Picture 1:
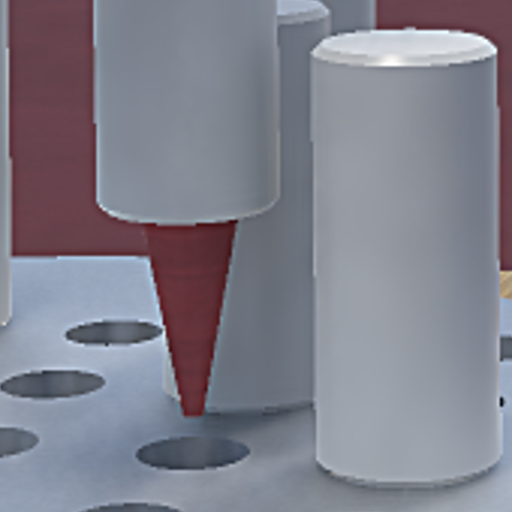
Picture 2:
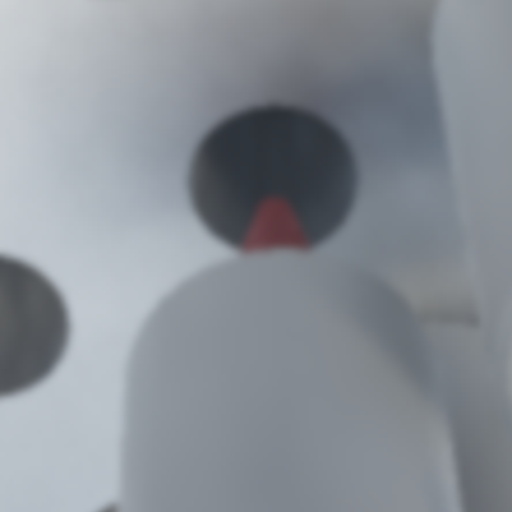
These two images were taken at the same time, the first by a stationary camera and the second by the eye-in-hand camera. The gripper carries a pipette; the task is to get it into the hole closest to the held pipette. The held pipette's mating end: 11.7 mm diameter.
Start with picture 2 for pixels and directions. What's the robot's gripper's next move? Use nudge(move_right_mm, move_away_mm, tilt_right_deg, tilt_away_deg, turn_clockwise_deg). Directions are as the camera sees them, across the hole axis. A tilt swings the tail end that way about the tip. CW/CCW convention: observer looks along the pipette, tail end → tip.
nudge(0.0, -0.2, 0, 0, 0)

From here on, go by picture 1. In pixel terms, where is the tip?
[193, 414]

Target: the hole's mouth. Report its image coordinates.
[192, 452]

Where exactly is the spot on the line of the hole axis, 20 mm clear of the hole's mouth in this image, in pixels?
[190, 280]

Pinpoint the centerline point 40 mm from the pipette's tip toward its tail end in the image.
[186, 68]

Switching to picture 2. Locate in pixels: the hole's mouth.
[273, 181]

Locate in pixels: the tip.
[274, 211]

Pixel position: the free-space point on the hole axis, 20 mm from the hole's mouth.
[279, 315]

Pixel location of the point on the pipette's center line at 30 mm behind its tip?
[284, 428]

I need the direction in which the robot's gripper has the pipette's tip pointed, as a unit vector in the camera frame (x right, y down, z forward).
[-0.02, -0.39, 0.92]

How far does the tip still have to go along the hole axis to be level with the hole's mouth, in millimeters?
4.5 mm

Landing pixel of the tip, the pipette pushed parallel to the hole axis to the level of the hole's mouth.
[273, 183]

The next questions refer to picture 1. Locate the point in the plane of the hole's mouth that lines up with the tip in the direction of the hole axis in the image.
[193, 453]

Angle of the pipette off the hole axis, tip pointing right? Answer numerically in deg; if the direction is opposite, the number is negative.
0
